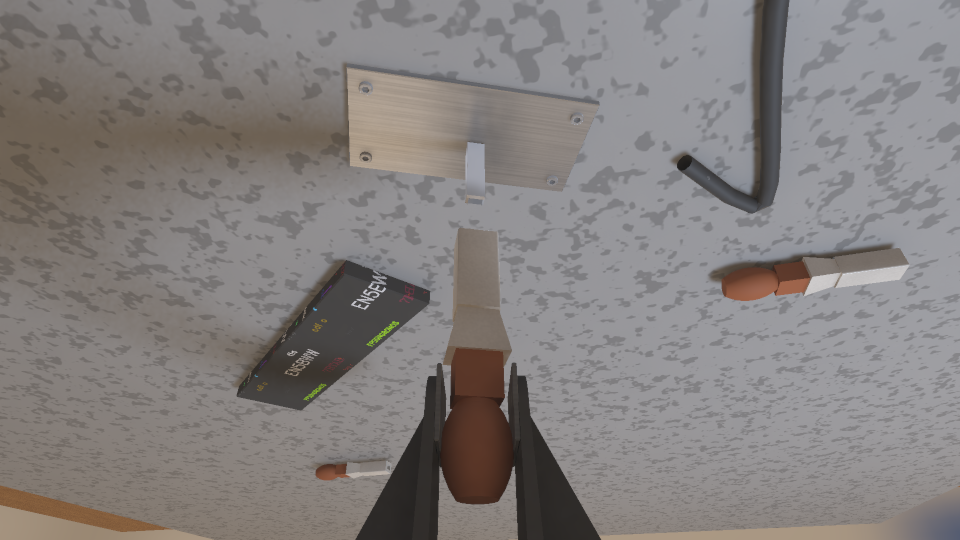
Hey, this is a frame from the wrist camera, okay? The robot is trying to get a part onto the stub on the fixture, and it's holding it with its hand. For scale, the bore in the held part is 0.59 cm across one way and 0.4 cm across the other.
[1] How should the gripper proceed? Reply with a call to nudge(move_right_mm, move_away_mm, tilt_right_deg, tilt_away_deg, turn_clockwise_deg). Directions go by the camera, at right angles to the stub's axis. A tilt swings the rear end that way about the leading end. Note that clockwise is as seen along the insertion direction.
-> nudge(-0.2, 0.0, 0, 0, 0)
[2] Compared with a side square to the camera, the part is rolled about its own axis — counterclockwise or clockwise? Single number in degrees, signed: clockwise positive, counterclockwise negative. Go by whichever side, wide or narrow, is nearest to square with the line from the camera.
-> +10
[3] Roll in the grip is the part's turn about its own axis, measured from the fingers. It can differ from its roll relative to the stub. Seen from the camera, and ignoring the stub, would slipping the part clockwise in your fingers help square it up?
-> No
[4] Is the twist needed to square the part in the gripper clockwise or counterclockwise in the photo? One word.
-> counterclockwise
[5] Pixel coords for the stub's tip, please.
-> (475, 201)
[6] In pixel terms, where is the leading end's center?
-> (475, 239)
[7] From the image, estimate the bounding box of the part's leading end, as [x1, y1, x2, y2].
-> [453, 226, 498, 251]
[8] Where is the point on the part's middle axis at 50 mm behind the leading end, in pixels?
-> (476, 411)
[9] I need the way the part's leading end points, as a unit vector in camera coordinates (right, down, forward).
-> [-0.01, -0.81, 0.58]
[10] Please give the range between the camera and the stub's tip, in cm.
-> 15.8 cm
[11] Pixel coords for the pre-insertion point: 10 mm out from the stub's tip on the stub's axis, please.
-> (475, 227)
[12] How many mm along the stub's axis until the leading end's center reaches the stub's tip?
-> 14.5 mm
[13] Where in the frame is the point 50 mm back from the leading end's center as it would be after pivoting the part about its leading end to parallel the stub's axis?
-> (476, 411)
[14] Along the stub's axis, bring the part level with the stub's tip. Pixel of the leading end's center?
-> (475, 201)
